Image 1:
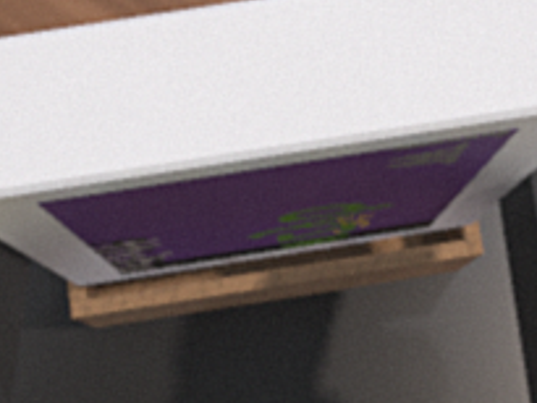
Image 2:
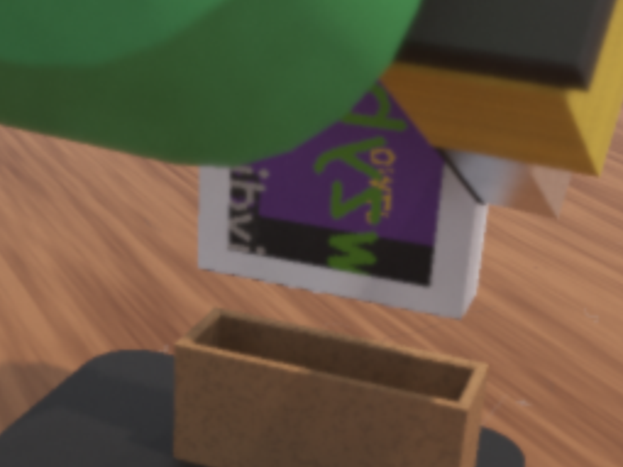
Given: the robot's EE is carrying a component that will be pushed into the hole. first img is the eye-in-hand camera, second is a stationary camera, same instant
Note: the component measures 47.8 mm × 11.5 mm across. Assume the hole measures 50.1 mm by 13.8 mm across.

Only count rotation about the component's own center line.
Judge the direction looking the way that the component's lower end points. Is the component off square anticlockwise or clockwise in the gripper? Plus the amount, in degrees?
Anticlockwise, 8.5°
